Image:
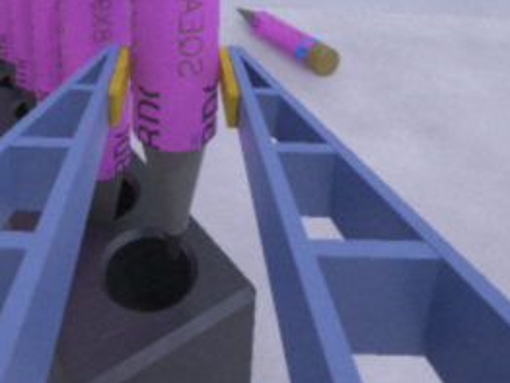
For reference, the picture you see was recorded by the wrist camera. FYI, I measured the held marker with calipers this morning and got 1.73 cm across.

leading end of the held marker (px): (174, 256)
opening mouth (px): (148, 265)
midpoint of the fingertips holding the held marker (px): (174, 58)
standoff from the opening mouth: 7 mm
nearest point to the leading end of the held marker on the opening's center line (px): (148, 240)
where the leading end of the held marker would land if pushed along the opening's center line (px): (173, 282)

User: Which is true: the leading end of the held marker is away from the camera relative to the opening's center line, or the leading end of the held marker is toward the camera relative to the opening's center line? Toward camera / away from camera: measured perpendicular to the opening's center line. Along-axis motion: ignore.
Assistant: toward

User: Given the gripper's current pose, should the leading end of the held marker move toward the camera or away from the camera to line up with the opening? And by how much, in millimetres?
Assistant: away, 4 mm

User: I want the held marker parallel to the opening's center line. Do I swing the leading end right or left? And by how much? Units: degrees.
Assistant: left, 1°
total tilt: 1°
